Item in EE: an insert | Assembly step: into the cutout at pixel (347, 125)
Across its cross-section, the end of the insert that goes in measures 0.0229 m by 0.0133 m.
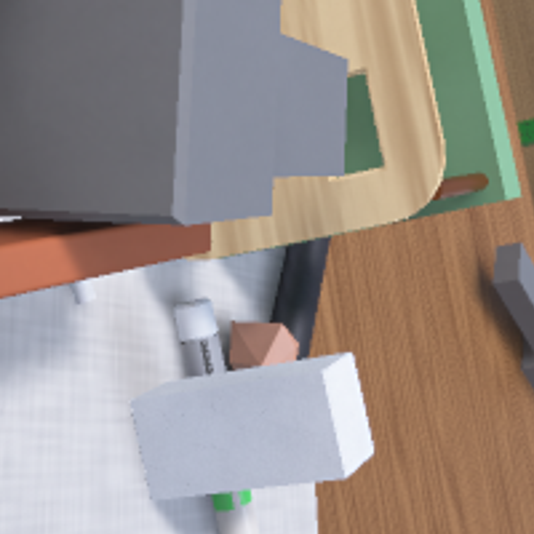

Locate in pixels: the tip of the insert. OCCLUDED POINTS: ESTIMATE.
x=313, y=116
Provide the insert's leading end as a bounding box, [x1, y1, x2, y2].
[278, 58, 348, 176]
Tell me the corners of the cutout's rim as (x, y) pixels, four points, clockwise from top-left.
x=313, y=85, x=363, y=72, x=382, y=166, x=332, y=178
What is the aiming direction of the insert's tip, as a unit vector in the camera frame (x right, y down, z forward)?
[0.19, 0.08, 0.98]
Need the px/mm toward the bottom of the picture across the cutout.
4.1
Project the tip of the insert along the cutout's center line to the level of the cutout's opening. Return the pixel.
x=402, y=117
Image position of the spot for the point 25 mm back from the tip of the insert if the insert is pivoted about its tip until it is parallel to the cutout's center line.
x=247, y=116
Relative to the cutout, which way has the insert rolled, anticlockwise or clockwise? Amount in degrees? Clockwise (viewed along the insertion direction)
14 degrees clockwise
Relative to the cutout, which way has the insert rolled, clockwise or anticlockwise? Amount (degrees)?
14 degrees clockwise
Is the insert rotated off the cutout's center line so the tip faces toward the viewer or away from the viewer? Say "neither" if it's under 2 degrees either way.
Away
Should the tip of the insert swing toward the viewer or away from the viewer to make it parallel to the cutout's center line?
Toward
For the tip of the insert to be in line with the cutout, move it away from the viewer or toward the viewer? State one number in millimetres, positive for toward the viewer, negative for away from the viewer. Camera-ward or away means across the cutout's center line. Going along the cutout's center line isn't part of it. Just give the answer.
-14.3
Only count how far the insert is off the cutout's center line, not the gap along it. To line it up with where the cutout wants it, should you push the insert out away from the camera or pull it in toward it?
Push out
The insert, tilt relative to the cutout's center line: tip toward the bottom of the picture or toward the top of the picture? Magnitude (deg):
3 degrees down
